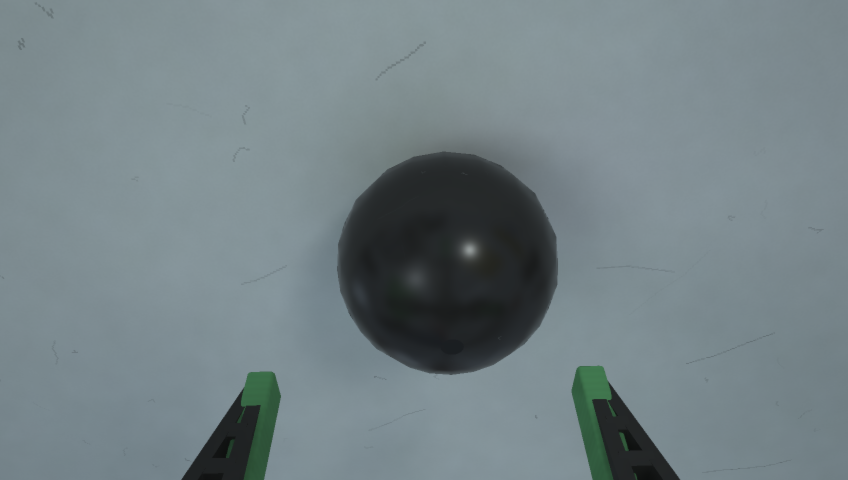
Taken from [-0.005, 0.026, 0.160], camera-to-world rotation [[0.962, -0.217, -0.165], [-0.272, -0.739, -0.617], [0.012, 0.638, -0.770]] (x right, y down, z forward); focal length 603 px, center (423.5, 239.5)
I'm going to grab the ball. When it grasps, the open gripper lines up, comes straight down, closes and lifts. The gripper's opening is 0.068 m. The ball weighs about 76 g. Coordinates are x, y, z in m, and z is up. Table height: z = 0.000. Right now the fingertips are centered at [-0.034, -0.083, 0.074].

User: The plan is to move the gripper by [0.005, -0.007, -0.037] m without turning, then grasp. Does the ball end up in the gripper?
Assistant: Yes.
